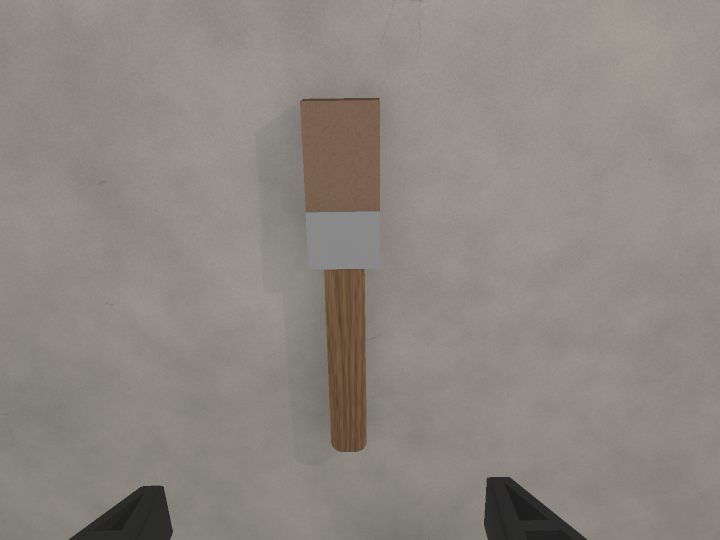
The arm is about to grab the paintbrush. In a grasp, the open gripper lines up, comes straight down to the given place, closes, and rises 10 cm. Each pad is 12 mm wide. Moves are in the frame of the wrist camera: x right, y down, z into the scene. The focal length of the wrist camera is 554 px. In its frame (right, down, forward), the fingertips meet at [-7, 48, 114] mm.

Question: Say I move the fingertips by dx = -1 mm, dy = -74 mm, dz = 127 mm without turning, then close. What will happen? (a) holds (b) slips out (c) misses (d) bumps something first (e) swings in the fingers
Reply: a
